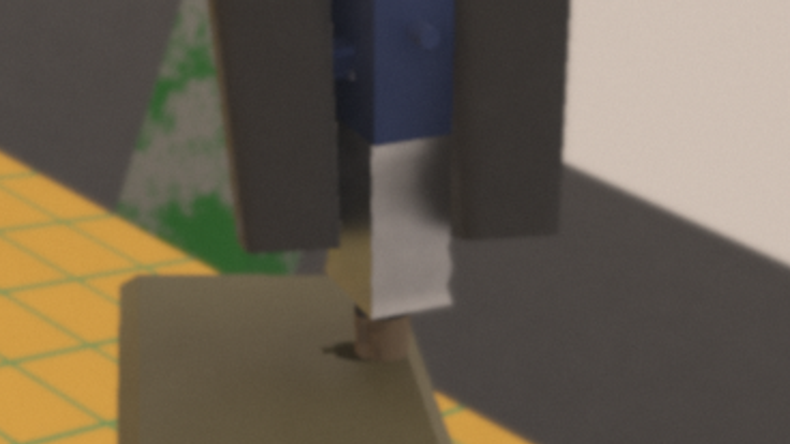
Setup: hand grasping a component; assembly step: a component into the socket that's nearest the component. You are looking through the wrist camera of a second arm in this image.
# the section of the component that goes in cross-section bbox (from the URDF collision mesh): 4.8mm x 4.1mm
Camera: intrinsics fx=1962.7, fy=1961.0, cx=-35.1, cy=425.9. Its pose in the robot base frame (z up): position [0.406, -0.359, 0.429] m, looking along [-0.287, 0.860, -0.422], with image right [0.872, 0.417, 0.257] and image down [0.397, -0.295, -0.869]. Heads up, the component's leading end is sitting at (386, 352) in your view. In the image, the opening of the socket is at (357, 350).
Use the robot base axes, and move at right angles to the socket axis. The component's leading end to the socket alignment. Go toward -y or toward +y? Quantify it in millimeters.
0 mm

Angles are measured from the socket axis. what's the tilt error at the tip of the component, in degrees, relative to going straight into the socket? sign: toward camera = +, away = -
-5.2°

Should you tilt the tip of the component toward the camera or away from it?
toward

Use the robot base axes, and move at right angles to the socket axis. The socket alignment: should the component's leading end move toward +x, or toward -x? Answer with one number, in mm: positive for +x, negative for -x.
-3

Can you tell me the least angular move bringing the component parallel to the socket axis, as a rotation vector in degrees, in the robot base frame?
[-6, 2, -1]

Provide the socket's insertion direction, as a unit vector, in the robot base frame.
[0.26, 0.08, -0.96]

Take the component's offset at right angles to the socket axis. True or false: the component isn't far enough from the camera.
True

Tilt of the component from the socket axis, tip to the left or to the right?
Right

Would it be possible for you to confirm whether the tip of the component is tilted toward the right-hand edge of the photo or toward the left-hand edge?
It is tilted toward the right-hand edge.

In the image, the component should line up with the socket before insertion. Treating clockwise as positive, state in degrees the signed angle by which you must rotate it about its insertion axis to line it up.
+16.3°

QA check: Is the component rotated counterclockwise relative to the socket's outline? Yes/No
Yes

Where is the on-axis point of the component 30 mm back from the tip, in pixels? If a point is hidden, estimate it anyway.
(386, 22)

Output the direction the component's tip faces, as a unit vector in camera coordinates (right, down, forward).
[0.10, 0.88, 0.47]

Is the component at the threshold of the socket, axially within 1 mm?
Yes

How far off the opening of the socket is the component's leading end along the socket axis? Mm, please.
0 mm

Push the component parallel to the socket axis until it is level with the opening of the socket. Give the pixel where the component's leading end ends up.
(386, 356)
